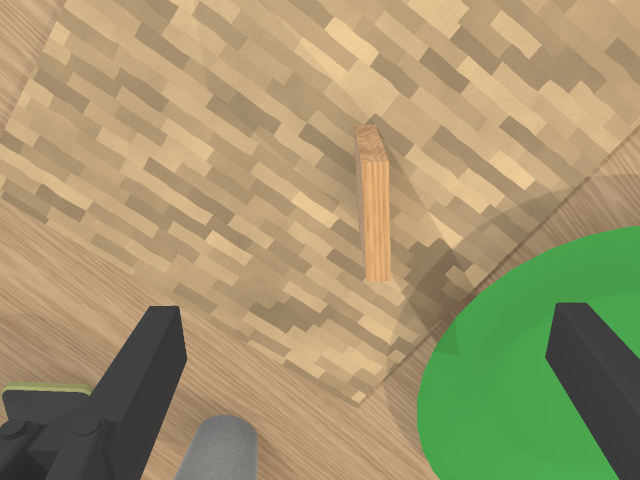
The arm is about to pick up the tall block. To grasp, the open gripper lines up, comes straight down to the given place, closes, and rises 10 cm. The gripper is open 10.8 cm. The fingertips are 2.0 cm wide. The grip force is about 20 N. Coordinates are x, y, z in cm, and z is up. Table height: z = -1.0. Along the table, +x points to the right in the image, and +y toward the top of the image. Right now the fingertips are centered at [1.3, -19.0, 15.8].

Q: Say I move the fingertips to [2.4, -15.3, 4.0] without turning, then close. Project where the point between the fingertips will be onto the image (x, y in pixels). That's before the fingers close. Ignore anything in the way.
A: [376, 121]

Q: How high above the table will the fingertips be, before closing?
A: 5.0 cm

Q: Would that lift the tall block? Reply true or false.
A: false
